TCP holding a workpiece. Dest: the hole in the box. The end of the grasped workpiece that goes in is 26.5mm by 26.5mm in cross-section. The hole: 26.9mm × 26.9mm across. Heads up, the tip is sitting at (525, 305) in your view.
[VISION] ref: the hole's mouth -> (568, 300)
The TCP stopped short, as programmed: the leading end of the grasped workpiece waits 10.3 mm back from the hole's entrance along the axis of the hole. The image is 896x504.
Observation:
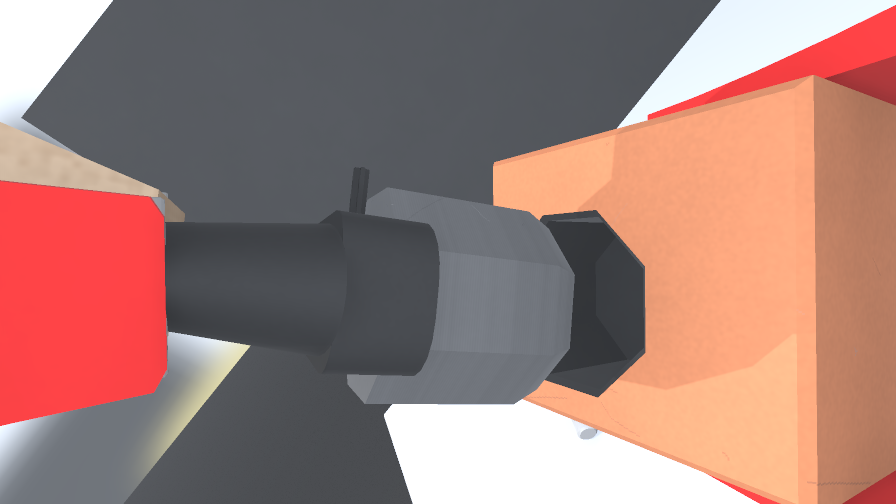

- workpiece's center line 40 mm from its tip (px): (241, 281)
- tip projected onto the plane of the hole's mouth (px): (574, 301)
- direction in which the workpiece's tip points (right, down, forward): [0.93, 0.12, 0.36]

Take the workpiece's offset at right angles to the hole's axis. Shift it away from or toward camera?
Away

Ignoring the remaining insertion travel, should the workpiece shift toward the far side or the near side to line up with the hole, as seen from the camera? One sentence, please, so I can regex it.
It should shift toward the far side.

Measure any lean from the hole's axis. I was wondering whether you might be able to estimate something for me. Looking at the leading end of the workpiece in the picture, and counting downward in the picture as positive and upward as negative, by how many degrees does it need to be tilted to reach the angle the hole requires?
-8.4°

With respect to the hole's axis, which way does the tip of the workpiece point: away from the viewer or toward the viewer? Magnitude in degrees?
toward, 7.7°

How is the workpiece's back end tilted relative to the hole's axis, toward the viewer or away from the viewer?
away
